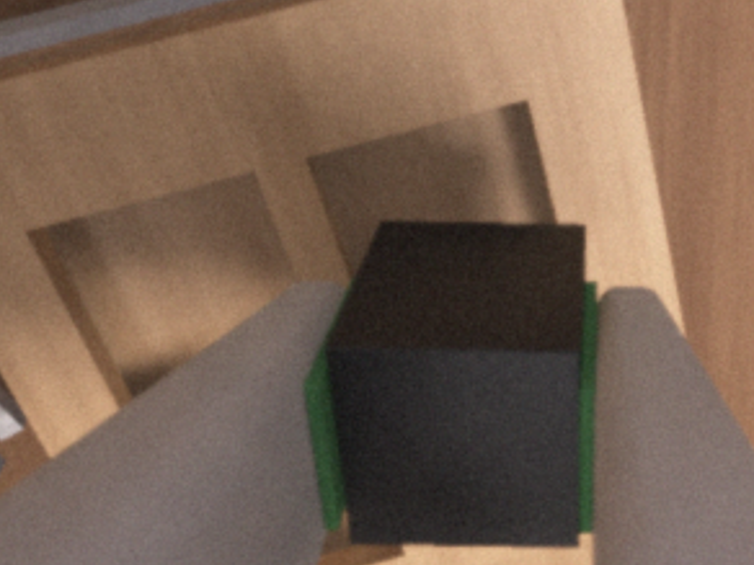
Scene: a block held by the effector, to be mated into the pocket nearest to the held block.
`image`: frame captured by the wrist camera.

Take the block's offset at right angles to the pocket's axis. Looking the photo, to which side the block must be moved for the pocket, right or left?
Left
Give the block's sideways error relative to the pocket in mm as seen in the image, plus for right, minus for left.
+2 mm
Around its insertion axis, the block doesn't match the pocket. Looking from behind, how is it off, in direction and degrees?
Clockwise by 12°
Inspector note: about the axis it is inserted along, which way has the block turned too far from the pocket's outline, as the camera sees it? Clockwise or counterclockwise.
clockwise
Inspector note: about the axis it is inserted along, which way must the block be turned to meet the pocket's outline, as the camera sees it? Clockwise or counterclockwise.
counterclockwise
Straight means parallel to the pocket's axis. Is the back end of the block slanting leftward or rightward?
It slants leftward.
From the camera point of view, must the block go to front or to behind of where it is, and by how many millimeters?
To front, 7 mm
